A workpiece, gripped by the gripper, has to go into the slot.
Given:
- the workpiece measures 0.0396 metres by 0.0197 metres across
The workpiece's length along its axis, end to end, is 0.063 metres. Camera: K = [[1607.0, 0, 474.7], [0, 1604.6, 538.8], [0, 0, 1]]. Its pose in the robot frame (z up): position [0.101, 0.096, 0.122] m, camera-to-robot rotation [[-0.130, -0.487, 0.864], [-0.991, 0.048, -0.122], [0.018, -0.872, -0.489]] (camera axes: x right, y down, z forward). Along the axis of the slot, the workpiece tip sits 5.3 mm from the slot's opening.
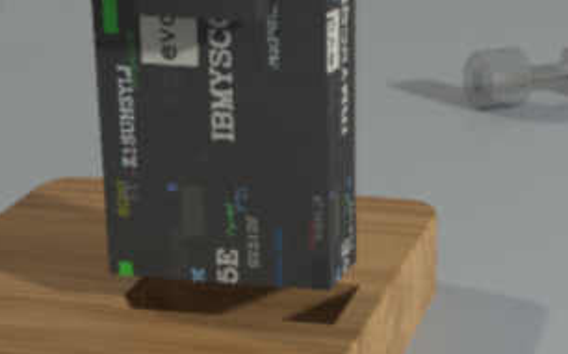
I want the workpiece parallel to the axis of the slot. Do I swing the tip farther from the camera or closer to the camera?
farther
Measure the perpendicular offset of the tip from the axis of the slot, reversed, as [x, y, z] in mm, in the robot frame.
[0.1, -0.4, 0.0]
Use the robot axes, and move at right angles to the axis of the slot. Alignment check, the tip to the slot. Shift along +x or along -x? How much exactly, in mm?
0 mm
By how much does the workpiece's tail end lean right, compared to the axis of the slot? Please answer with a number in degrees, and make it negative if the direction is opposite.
1.4
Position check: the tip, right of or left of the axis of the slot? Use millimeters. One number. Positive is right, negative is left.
0
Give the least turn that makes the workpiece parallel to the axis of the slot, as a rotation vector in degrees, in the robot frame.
[-1, -4, 0]
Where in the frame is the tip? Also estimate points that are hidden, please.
(235, 267)
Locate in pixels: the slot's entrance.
(238, 295)
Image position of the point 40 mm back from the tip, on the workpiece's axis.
(227, 35)
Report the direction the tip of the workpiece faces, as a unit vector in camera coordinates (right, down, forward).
[-0.03, 0.91, 0.42]
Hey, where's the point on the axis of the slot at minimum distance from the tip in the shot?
(237, 267)
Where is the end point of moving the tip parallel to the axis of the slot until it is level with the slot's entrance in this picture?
(236, 295)
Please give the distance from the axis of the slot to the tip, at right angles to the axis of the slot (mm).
0 mm
